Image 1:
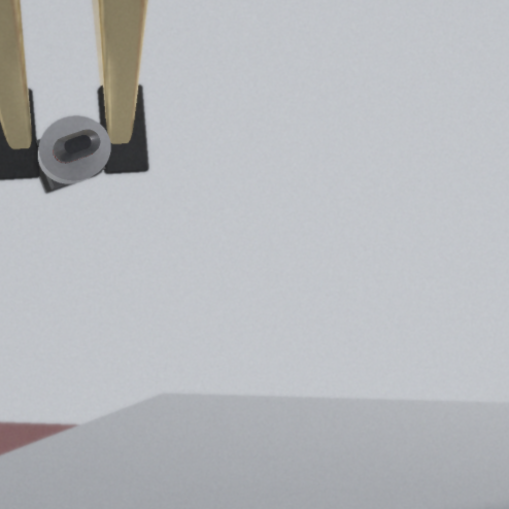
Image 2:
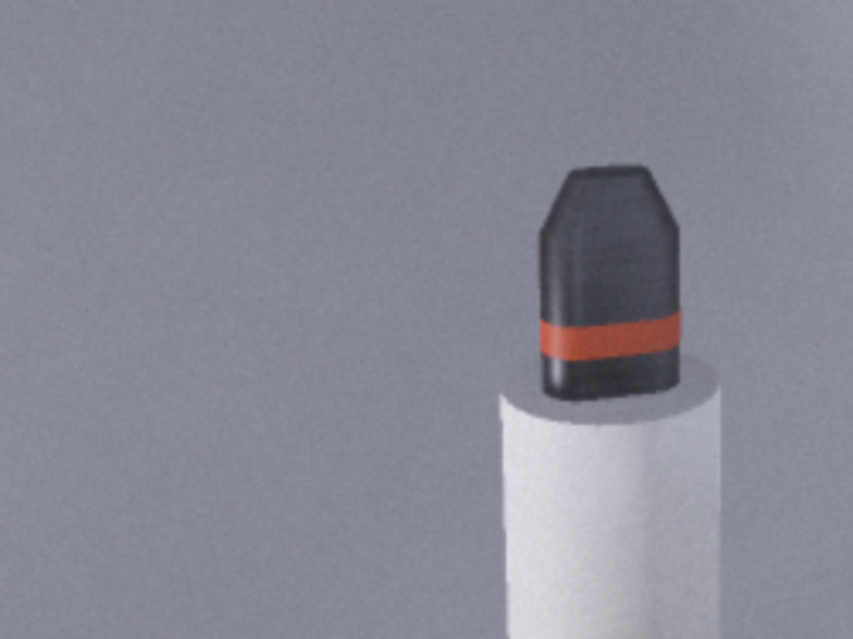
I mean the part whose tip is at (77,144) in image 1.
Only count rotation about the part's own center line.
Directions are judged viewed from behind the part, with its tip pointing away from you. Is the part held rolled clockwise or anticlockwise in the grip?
clockwise
